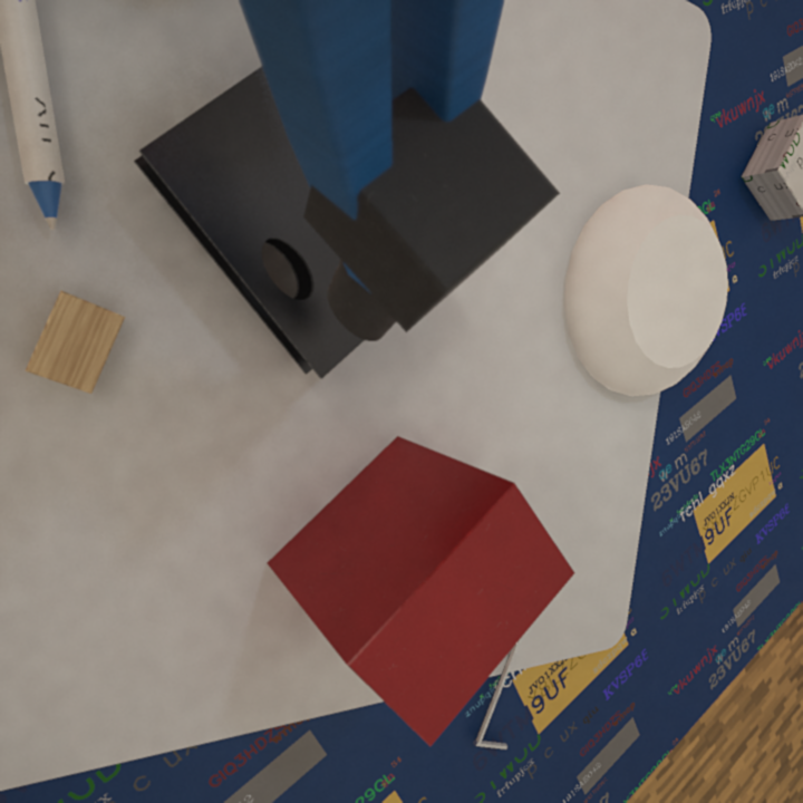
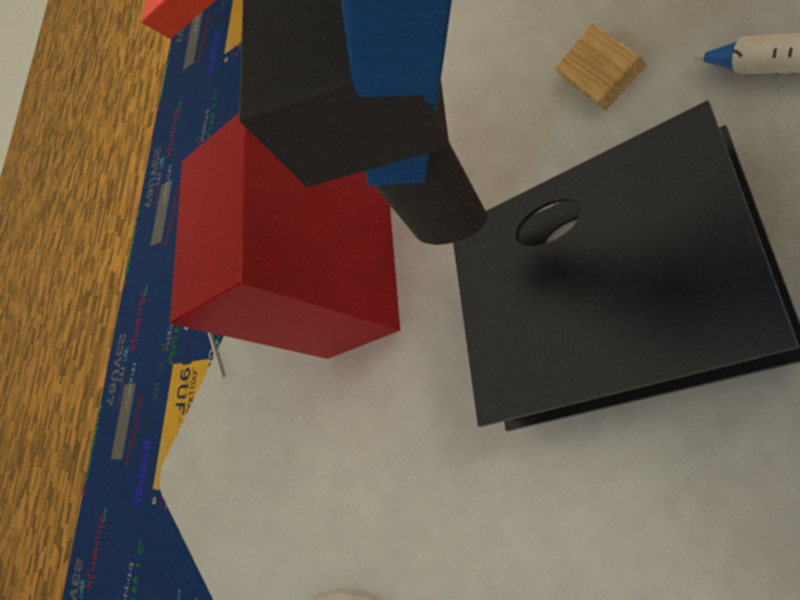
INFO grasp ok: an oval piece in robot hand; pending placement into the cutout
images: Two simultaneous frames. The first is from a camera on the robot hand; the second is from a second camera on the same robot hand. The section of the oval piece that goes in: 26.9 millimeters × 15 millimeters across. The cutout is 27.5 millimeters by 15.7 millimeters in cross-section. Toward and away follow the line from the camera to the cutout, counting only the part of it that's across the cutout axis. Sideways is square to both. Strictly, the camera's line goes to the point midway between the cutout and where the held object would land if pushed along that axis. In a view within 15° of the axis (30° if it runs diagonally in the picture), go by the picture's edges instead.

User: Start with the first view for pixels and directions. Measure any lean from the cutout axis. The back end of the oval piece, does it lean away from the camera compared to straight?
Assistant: No

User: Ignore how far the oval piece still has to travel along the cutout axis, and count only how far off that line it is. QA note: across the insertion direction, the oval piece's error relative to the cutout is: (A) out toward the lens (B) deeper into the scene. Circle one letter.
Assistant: B

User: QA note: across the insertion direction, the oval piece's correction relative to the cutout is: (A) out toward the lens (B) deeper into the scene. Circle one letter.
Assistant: A
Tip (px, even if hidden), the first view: (355,312)

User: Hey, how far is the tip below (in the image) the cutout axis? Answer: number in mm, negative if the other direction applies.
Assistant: +16.8

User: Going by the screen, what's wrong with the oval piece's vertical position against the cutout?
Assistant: It's low
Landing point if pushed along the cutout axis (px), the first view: (325,310)

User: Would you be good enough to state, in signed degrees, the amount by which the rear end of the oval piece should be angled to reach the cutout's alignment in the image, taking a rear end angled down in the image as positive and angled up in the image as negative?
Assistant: +18°

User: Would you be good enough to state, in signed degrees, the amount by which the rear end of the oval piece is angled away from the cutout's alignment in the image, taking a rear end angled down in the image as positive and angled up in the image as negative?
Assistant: -18°

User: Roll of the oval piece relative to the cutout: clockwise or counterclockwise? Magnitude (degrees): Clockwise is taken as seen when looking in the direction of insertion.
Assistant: 1° clockwise
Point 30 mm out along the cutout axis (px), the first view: (316,265)
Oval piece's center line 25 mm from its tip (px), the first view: (370,290)
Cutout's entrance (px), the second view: (546,222)
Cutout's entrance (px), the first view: (288,269)
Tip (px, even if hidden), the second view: (451,225)
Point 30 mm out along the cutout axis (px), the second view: (501,193)
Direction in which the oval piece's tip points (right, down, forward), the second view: [0.35, 0.34, 0.87]
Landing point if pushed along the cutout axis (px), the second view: (498,249)

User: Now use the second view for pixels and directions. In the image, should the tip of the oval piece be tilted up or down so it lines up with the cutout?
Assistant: up

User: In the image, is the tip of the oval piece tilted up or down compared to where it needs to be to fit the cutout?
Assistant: down
